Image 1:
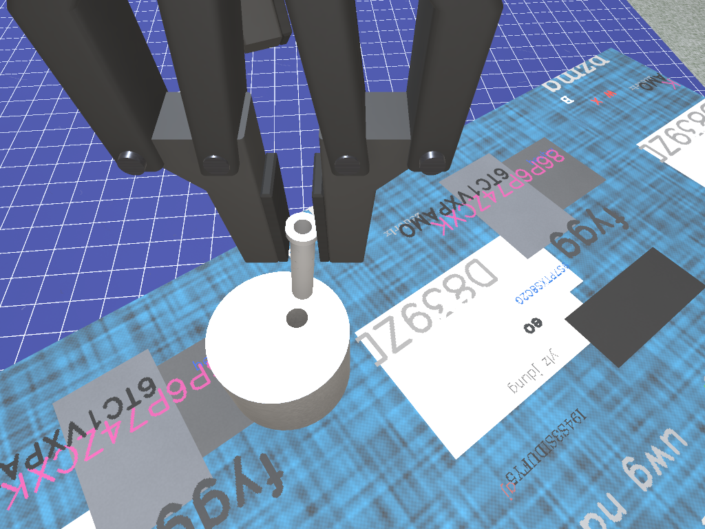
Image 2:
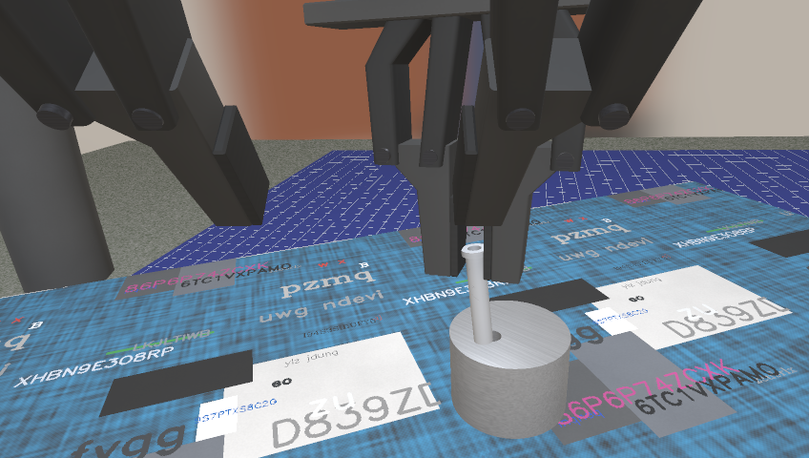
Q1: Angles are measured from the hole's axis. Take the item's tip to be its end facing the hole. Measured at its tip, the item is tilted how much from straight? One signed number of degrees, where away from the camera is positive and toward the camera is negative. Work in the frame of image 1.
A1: +4.2°
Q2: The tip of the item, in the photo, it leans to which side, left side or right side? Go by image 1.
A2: left
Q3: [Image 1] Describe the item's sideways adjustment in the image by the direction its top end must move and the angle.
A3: Left, 4.7°
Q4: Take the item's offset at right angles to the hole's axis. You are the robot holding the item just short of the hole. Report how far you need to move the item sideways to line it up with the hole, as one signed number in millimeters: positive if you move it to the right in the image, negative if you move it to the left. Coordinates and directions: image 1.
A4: -3.3 mm
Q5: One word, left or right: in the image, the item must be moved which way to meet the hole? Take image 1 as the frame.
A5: left
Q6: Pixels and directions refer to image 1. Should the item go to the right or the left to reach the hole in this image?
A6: The left
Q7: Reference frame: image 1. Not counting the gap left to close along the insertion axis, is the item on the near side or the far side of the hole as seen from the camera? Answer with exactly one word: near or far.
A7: far
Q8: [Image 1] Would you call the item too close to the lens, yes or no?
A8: No
